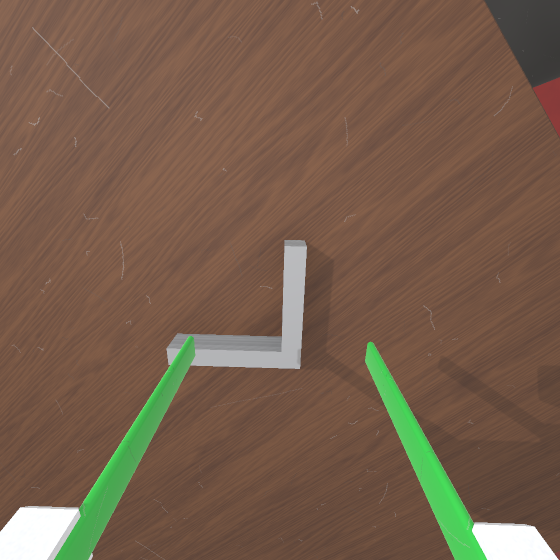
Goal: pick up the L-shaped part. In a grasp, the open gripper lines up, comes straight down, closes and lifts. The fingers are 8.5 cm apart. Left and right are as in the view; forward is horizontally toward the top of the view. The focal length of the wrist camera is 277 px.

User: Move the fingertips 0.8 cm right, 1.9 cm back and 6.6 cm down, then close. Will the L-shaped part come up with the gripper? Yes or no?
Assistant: Yes

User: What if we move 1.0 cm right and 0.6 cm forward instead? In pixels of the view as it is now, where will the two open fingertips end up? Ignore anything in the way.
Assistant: (213, 335) and (387, 341)

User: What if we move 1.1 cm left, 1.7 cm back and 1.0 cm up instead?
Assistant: (170, 387) and (345, 393)

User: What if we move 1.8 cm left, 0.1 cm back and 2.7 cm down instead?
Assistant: (178, 322) and (322, 326)

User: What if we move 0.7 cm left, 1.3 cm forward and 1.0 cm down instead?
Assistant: (185, 313) and (350, 318)
